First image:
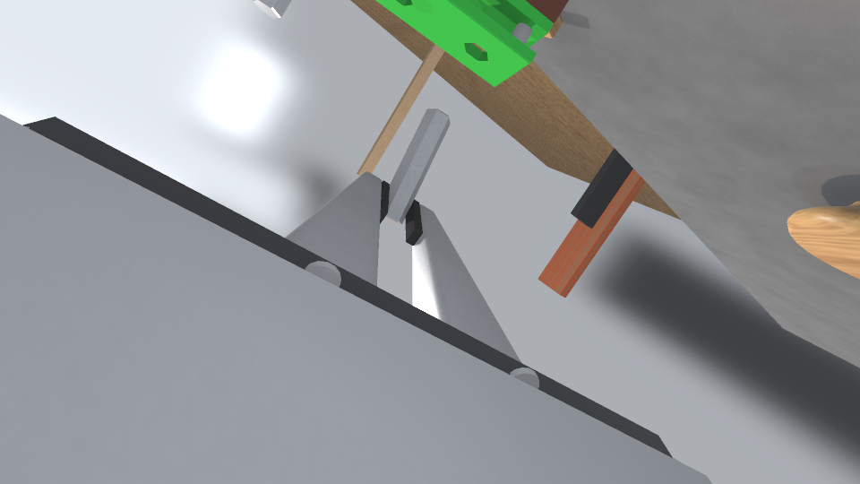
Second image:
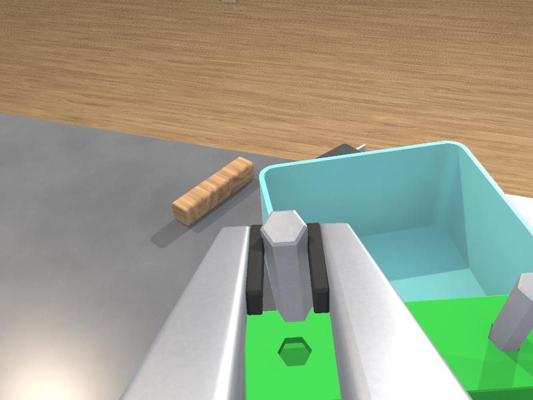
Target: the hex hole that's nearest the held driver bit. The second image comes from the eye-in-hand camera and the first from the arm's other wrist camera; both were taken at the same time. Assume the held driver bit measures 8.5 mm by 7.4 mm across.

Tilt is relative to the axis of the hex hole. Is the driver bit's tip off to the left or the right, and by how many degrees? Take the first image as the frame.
The left, 4°

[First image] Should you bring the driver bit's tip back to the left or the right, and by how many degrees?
The right, 4°

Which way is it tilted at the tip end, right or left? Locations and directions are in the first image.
left

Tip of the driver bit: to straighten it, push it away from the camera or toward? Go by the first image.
Toward

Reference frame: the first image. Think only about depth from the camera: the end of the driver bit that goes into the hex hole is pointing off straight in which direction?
Away from the camera
